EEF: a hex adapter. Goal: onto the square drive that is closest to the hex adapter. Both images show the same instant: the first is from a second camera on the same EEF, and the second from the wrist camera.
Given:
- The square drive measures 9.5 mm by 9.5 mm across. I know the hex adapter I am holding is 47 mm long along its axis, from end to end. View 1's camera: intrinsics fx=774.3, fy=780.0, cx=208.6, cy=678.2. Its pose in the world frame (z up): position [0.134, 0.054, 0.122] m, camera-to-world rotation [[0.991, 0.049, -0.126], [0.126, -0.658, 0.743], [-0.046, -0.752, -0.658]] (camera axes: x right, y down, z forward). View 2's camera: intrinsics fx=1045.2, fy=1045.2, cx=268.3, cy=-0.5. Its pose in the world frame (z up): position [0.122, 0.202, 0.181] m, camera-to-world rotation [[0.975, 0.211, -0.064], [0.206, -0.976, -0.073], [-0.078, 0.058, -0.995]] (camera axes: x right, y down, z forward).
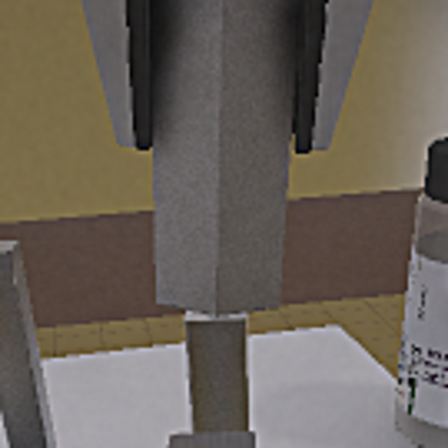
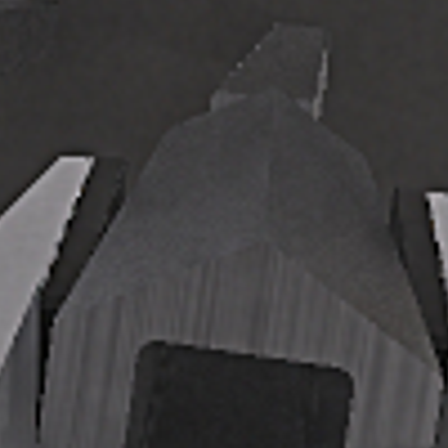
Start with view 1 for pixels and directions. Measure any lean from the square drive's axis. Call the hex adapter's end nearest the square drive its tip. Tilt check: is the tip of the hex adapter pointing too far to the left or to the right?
left

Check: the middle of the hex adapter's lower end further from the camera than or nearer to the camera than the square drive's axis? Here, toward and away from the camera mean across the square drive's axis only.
nearer
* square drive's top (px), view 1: (216, 310)
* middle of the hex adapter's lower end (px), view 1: (219, 296)
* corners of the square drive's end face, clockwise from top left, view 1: (186, 302), (246, 299), (247, 318), (184, 321)
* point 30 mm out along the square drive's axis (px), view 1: (206, 62)
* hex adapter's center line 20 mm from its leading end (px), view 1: (223, 131)
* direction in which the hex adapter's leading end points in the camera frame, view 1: [-0.02, 0.75, 0.66]
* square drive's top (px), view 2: (258, 147)
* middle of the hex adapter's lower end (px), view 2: (258, 197)
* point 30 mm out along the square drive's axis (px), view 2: (216, 240)
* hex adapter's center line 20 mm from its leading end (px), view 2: (251, 269)
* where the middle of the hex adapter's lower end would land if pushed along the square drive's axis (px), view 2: (261, 189)
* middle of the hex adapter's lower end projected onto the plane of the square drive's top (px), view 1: (220, 317)

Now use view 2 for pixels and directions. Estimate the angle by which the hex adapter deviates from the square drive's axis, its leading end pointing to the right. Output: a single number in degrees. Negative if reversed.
-4

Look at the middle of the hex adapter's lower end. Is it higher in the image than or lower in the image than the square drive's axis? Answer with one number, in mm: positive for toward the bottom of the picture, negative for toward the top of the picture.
3.9

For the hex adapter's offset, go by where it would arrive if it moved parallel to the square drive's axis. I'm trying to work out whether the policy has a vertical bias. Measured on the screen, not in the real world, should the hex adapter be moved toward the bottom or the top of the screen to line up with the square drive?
Top
